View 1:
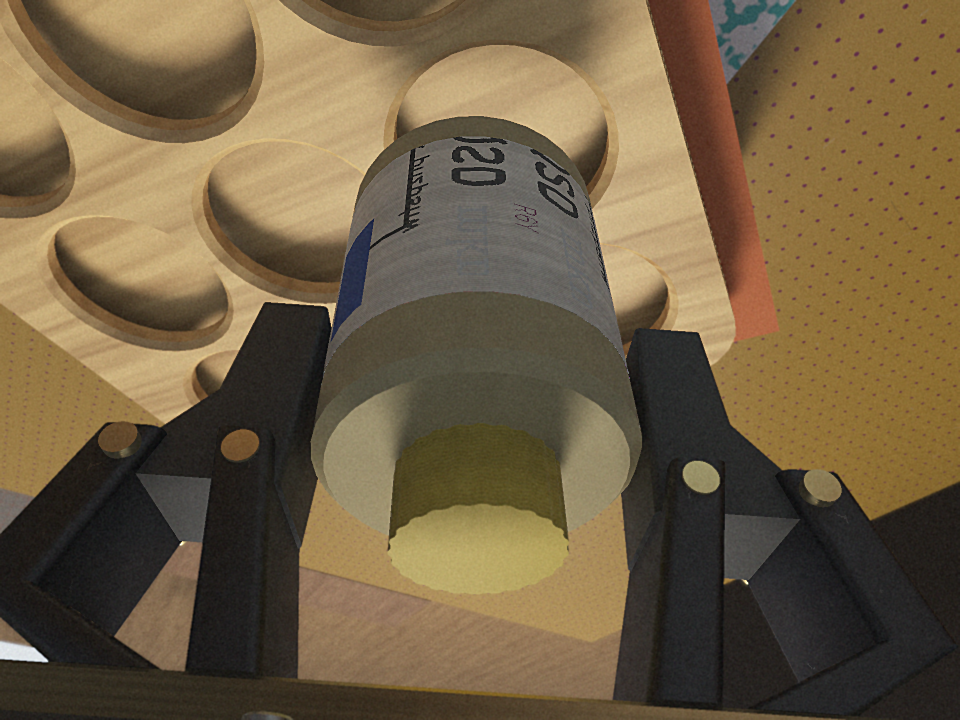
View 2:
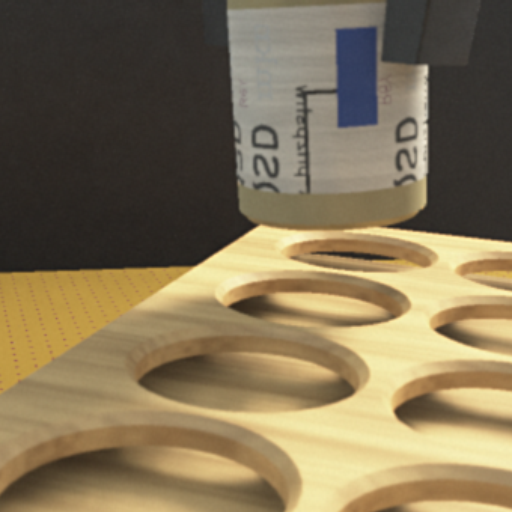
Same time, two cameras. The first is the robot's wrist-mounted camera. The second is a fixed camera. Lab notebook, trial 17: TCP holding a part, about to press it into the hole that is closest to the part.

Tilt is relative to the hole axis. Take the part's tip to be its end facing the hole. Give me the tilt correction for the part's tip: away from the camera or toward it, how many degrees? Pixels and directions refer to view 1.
Toward the camera, 4°

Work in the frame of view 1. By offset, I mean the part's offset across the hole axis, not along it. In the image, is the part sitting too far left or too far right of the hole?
Left

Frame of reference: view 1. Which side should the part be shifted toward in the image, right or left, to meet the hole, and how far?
Right, 4.6 mm

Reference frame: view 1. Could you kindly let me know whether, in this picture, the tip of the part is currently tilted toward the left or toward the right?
The tip is tilted toward the left.

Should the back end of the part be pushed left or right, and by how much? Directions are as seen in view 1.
Left, 4°

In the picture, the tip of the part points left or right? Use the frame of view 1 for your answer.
left
